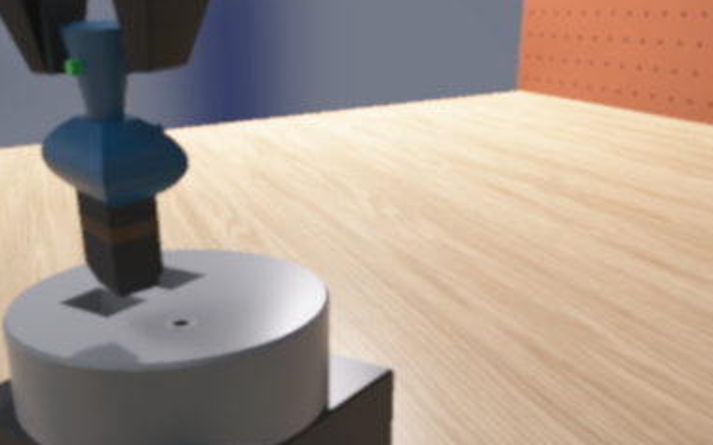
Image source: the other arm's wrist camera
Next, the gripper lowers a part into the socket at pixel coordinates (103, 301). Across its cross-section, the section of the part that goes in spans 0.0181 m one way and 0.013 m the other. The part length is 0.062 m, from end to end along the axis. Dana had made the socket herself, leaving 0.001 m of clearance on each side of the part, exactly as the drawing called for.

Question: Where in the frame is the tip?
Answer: (125, 285)
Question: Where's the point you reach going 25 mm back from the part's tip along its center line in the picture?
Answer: (114, 189)
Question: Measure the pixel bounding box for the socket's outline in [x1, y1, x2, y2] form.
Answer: [59, 287, 147, 317]
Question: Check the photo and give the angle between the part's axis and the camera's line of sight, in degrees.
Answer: 67.6
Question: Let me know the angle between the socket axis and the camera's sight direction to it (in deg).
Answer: 70.1
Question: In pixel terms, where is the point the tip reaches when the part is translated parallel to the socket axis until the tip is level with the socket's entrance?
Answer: (129, 322)
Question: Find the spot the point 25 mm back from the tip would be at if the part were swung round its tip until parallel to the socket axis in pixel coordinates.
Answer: (115, 187)
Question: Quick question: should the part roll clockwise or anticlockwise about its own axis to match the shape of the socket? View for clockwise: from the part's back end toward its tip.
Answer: anticlockwise
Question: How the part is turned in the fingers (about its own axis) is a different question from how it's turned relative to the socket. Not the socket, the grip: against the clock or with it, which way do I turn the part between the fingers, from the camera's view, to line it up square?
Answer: against
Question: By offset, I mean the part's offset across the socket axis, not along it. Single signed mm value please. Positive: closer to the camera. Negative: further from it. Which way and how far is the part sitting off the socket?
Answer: 18.3
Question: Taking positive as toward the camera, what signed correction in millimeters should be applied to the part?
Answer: -18.3 mm
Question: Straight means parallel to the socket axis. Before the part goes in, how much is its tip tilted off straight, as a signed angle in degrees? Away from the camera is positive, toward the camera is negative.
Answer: +3.4°
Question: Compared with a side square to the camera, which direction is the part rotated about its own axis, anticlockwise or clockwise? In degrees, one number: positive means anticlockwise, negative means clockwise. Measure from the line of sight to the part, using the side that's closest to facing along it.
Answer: 24.1
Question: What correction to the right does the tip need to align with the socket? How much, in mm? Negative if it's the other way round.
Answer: -6.5
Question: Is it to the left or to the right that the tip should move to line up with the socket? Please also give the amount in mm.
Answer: 6.5 mm left
